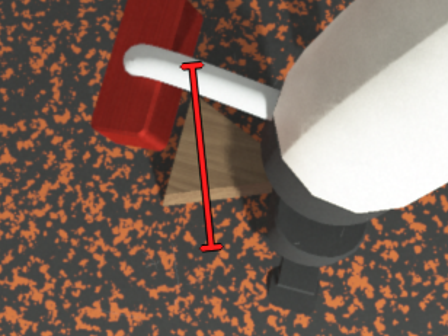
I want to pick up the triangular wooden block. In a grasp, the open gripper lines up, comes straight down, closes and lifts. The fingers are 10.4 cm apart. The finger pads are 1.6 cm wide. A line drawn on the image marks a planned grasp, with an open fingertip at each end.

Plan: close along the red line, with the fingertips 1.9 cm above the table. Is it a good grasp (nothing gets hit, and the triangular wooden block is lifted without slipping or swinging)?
Yes
